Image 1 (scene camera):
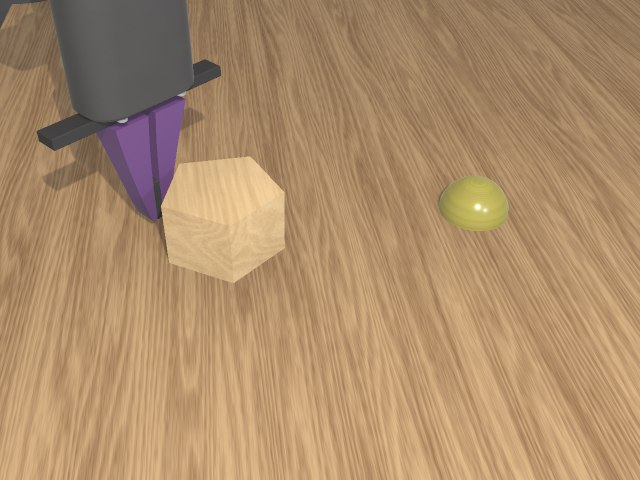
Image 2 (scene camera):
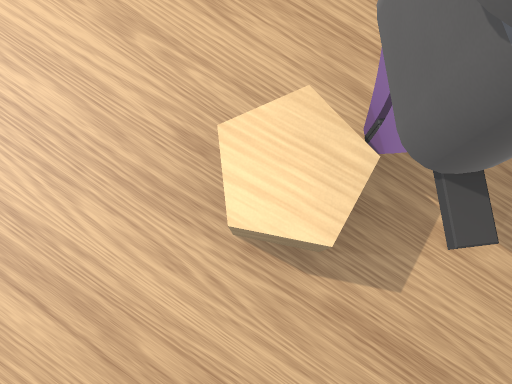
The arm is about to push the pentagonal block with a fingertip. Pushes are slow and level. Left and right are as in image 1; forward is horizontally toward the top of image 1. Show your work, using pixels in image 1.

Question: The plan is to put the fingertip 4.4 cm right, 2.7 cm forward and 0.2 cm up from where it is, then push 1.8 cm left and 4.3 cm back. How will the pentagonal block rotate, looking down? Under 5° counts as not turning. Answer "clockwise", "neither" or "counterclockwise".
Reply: Center of mass: (223, 216)
Path: (241, 183) to (199, 229)
Looking along the push, its line passes 1.2 cm right of the center of mass.
Pushing on the right turns it counterclockwise.
Answer: counterclockwise
